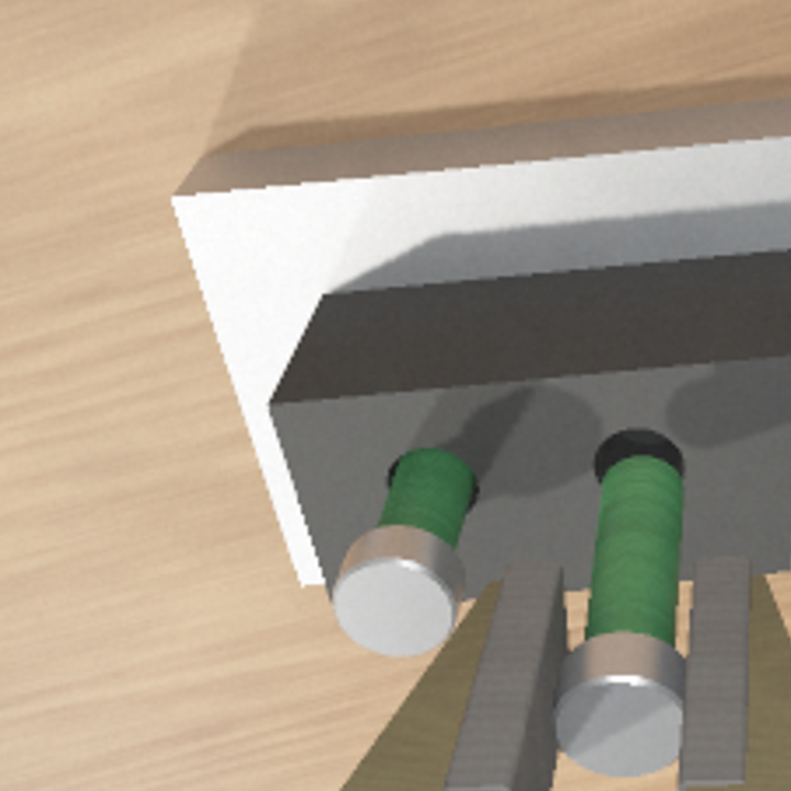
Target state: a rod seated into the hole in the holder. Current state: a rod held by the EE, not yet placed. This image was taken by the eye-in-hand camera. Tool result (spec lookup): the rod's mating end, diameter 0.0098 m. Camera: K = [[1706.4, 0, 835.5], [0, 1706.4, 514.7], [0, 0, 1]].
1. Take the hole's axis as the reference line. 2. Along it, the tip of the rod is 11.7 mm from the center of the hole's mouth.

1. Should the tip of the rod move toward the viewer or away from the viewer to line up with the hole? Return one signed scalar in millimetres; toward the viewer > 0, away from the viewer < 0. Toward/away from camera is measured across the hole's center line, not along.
-4

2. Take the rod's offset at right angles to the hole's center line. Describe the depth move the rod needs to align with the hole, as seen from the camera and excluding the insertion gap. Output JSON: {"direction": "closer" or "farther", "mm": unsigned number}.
{"direction": "farther", "mm": 4}

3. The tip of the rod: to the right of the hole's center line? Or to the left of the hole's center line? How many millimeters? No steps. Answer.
right, 1 mm

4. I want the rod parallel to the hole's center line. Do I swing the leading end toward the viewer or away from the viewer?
away

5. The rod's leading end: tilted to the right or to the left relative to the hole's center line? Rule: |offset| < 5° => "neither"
neither

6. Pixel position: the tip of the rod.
(643, 489)

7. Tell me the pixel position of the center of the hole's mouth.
(639, 467)

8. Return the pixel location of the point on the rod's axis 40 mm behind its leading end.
(622, 723)

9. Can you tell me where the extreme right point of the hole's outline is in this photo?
(684, 473)

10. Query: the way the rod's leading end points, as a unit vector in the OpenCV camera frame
[-0.04, -0.60, 0.80]

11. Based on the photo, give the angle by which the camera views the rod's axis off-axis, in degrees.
36°

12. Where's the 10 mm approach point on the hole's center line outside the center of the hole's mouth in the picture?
(633, 511)

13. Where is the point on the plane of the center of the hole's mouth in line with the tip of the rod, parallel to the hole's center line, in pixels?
(649, 438)

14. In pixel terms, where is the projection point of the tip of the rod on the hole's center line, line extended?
(632, 519)
